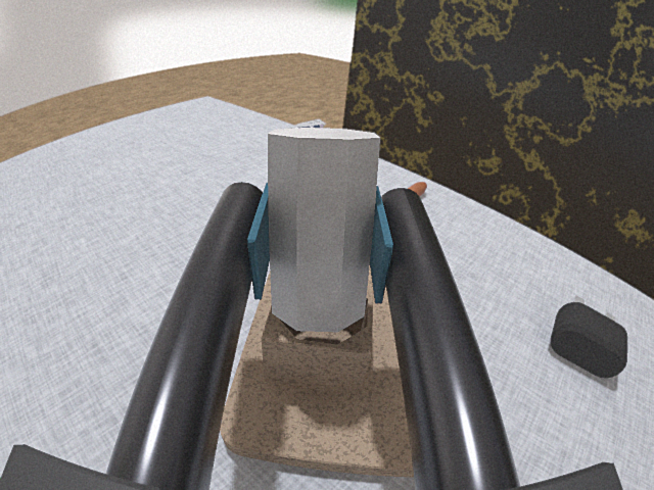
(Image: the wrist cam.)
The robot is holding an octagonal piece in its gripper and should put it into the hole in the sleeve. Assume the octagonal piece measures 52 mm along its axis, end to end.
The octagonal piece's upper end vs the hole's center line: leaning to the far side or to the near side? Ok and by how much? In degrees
14 degrees to the far side

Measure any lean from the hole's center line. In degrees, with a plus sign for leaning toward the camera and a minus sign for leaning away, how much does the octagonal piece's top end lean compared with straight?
-14°

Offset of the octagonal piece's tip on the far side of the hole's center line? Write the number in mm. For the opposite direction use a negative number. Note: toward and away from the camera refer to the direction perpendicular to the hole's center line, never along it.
-3.1

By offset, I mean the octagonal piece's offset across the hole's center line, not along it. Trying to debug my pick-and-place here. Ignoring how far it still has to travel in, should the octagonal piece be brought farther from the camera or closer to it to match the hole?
Farther

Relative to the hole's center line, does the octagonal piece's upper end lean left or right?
left
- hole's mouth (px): (322, 306)
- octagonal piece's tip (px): (318, 304)
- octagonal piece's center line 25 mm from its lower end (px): (320, 228)
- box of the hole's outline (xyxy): [275, 274, 367, 343]
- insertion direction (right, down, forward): [-0.09, 0.79, 0.60]
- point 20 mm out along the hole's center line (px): (328, 258)
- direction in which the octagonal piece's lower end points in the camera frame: [-0.04, 0.92, 0.40]
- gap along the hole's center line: 3.7 mm
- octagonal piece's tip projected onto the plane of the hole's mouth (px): (317, 312)
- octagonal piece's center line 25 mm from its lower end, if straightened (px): (325, 239)
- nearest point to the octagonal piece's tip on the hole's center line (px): (323, 298)
